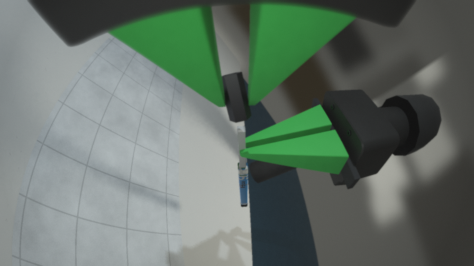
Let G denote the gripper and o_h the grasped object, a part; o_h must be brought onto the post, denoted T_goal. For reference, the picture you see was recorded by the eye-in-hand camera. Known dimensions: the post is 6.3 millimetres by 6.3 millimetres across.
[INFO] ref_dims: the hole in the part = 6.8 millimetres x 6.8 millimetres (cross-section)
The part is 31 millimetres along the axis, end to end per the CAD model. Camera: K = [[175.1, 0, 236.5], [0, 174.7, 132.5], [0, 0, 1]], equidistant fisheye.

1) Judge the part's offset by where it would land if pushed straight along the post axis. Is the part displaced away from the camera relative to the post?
No
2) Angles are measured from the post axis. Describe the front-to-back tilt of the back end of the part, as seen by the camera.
Leaning away from the camera
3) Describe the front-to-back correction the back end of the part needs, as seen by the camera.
Leaning toward the camera
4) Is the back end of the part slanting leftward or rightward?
It slants leftward.
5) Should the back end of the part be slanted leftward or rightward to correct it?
It should be slanted rightward.
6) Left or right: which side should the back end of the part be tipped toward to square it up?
Right
